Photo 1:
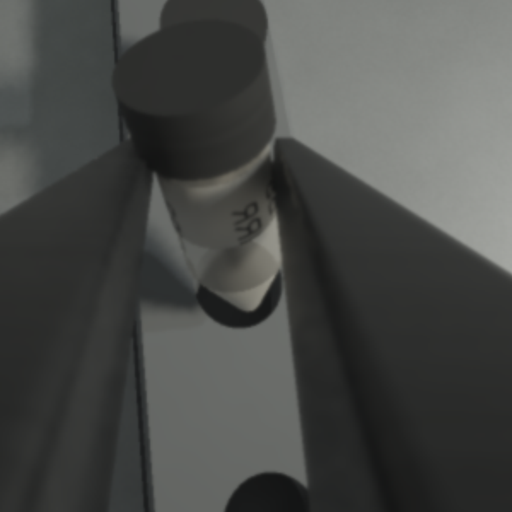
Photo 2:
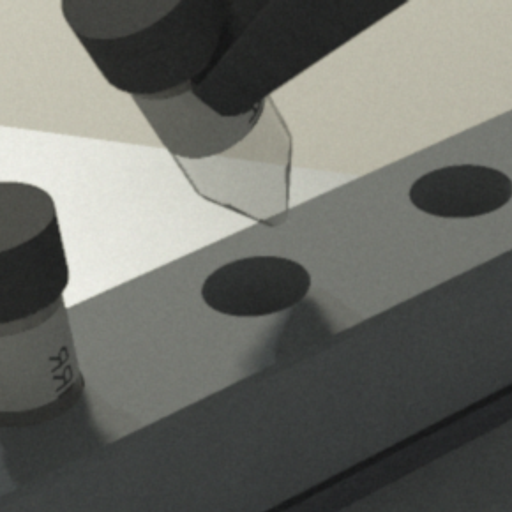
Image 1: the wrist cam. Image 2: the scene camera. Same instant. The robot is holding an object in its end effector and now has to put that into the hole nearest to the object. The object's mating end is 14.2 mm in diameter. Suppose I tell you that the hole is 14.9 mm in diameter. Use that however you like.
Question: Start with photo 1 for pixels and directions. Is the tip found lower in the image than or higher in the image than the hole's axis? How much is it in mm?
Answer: 5 mm lower
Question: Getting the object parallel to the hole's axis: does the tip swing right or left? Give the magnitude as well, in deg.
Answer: 10.8° left
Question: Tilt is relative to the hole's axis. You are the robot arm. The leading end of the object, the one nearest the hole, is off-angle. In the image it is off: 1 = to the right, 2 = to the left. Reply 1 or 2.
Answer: 1
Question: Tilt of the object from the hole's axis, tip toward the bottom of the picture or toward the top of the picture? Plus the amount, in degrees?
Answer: 23.2° down
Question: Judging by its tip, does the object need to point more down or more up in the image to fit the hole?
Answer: up
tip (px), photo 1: [248, 300]
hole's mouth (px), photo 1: [238, 282]
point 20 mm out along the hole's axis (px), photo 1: [244, 252]
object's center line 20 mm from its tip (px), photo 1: [226, 215]
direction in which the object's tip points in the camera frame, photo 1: [0.19, 0.76, 0.62]
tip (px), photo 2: [275, 215]
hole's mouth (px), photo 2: [256, 285]
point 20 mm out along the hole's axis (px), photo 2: [238, 153]
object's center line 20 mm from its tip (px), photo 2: [218, 121]
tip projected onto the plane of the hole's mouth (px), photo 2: [282, 271]
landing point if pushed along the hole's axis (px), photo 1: [245, 310]
